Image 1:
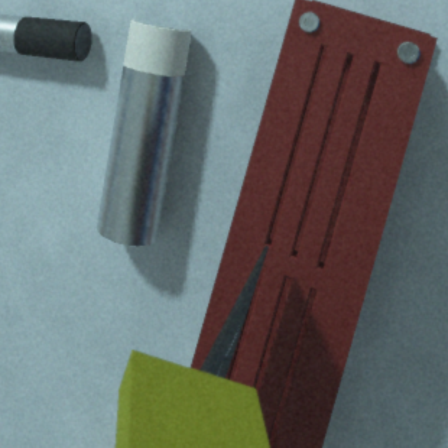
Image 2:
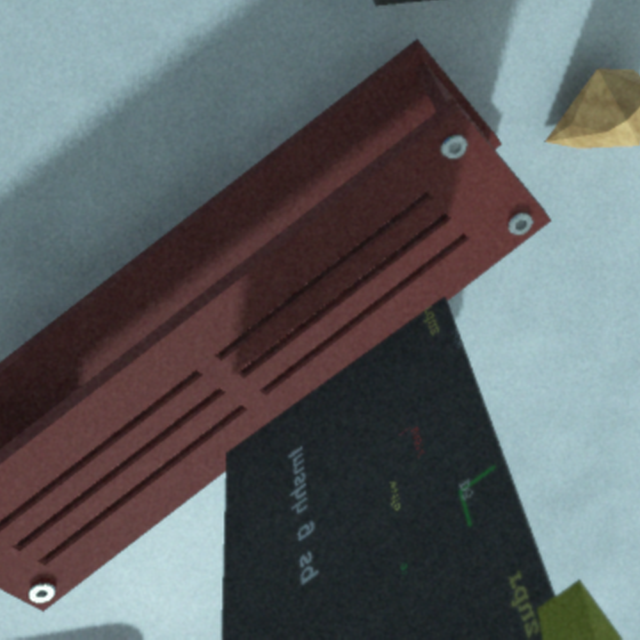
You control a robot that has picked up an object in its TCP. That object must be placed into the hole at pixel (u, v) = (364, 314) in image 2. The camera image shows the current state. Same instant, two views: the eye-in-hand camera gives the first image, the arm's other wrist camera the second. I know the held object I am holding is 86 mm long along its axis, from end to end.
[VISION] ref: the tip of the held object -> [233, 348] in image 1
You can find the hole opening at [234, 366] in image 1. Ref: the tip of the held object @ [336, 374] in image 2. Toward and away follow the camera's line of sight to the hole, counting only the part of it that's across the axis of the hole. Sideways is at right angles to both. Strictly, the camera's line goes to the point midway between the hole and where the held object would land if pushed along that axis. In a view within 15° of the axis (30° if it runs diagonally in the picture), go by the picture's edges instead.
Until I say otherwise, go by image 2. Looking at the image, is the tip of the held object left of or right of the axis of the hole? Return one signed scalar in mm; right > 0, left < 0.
-7.9
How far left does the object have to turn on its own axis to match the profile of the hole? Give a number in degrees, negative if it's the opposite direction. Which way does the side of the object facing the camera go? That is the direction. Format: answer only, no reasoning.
2.5
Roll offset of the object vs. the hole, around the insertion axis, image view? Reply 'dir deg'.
cw 2.5
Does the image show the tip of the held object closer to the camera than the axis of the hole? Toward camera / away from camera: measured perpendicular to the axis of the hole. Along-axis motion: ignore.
no
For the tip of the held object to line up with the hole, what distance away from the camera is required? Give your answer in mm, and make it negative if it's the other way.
-5.1
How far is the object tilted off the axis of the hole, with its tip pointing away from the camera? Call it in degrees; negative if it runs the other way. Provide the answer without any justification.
0.8
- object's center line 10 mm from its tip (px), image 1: [223, 369]
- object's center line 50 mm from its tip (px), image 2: [374, 637]
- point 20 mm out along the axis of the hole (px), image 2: [380, 386]
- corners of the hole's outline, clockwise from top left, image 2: [266, 386], [460, 237], [463, 240], [270, 389]
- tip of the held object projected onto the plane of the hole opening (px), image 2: [331, 342]
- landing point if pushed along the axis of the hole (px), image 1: [241, 331]
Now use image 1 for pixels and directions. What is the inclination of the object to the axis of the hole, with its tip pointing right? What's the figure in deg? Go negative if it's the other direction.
-0.8
